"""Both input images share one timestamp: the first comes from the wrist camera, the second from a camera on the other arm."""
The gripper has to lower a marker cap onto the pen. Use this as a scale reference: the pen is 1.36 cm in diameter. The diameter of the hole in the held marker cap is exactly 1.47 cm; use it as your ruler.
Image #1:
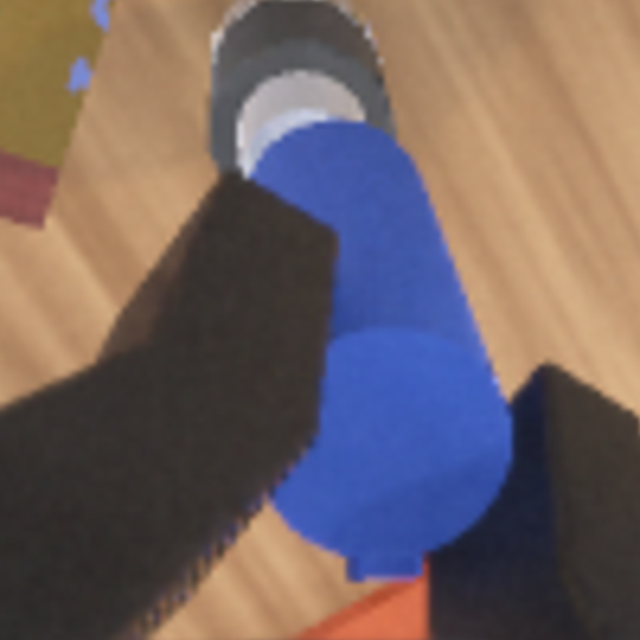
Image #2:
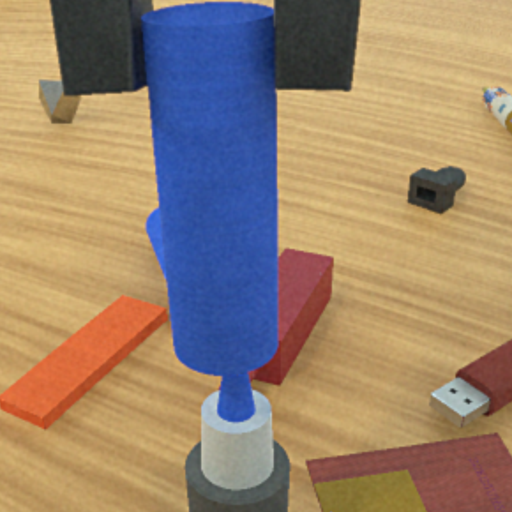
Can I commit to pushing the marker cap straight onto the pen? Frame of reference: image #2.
Not yet. Move the marker cap 1 mm right and 2 mm farther from the camera. Then guide it straight on.
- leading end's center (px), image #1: (335, 206)
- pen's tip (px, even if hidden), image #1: (308, 196)
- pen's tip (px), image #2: (235, 369)
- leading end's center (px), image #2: (225, 344)
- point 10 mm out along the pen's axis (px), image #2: (234, 319)
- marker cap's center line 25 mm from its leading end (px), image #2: (218, 201)
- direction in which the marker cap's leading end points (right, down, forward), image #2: [0.04, 0.73, 0.68]
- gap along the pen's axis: 7 mm
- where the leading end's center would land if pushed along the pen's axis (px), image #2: (226, 377)
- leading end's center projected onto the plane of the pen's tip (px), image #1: (332, 185)
